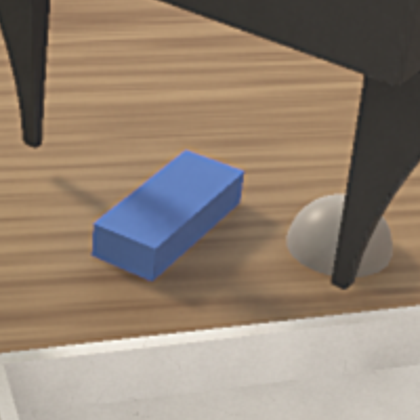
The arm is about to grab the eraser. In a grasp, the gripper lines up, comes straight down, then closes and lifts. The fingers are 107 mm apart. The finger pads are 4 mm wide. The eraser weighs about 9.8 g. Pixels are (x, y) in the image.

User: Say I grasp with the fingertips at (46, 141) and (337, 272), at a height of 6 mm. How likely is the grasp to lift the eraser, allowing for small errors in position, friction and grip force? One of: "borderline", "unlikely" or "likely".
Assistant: likely
